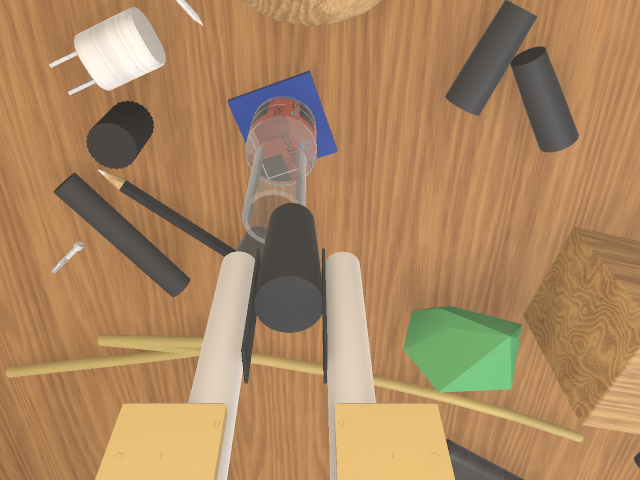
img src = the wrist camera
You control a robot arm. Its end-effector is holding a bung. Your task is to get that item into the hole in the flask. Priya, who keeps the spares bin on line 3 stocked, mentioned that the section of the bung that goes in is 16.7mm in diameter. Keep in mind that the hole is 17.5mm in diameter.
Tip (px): [291, 223]
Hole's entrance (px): [273, 218]
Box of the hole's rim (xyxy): [247, 194, 300, 240]
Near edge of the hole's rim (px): [275, 195]
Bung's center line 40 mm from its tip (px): [289, 294]
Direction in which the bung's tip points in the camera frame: [-0.03, -0.48, 0.88]
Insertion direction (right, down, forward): [-0.01, -0.52, 0.85]
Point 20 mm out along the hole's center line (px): [269, 251]
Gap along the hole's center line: 2.9 mm
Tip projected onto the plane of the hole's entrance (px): [292, 219]
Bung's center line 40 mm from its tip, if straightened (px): [287, 300]
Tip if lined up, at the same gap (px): [273, 222]

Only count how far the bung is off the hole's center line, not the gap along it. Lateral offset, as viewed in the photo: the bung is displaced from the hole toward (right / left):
Right

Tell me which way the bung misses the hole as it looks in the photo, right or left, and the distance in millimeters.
Right, 6.1 millimeters

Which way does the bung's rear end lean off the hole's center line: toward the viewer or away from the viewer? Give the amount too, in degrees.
Toward, 3°

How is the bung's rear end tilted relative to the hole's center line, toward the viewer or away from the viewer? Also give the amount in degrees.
Toward, 3°
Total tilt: 3°
